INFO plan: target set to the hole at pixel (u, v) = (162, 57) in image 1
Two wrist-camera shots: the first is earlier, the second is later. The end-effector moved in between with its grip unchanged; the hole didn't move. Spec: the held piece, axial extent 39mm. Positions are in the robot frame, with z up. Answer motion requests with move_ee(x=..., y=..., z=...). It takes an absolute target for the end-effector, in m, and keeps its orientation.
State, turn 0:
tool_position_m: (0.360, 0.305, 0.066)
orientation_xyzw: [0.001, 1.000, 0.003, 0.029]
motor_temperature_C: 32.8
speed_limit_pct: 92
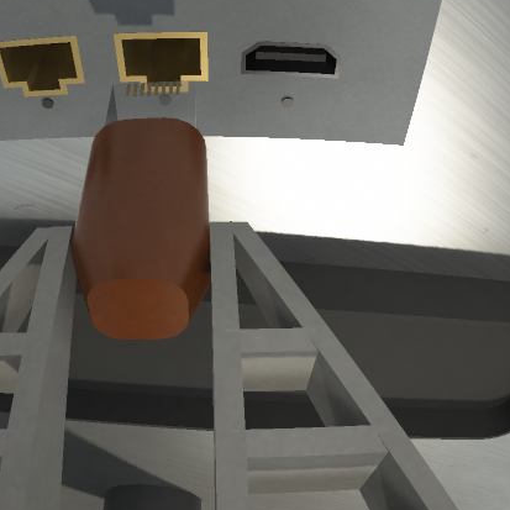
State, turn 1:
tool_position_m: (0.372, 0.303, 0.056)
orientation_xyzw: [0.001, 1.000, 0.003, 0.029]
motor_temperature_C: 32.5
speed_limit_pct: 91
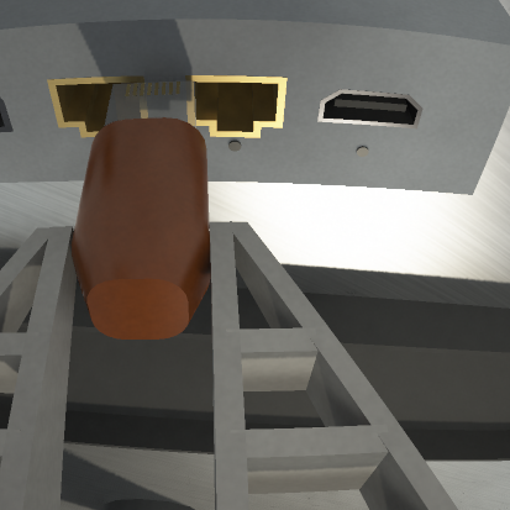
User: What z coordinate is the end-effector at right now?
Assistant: 0.056 m
